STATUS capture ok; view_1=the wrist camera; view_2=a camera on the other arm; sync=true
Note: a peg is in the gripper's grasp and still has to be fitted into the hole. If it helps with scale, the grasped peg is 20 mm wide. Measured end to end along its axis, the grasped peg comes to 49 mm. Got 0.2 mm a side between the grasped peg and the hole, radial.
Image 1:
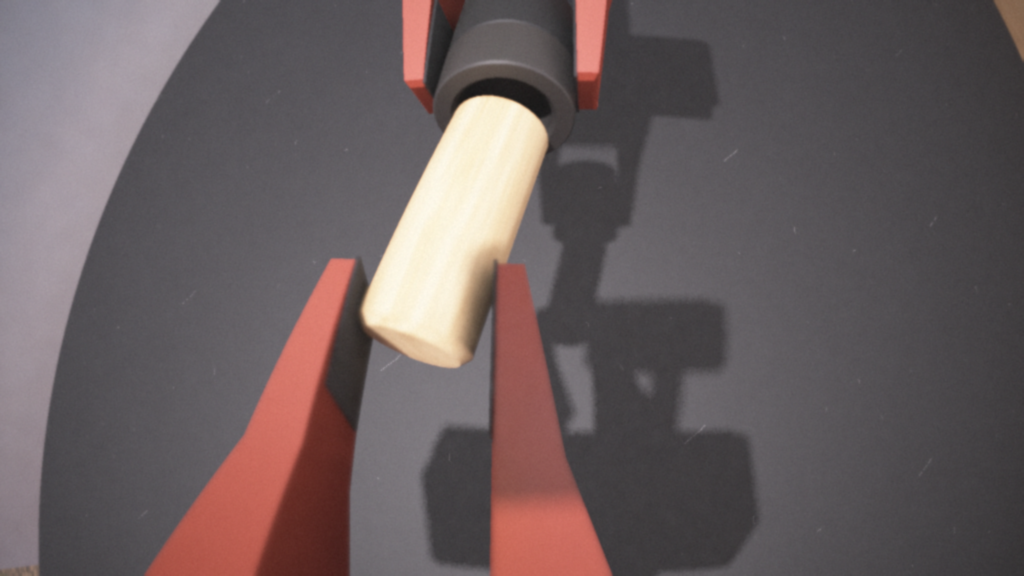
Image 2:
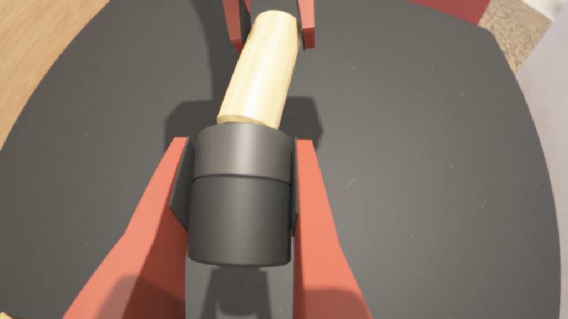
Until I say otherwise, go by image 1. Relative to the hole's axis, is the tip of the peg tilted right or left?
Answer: Right
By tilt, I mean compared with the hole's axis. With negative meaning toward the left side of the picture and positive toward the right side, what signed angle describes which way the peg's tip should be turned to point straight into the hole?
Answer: -11°
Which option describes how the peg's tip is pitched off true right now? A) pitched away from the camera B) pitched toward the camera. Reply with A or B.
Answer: B
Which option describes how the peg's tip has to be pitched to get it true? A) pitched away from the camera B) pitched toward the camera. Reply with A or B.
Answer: A
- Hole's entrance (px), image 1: [503, 117]
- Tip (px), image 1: [502, 127]
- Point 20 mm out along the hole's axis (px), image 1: [492, 192]
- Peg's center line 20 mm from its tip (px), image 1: [469, 203]
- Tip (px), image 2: [245, 133]
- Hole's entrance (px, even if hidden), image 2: [245, 141]
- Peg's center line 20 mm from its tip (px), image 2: [260, 82]
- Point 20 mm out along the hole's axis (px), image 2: [249, 88]
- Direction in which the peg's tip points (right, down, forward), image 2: [-0.22, 0.94, -0.27]
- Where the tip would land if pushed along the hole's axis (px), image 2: [244, 141]
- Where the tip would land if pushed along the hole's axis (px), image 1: [504, 117]
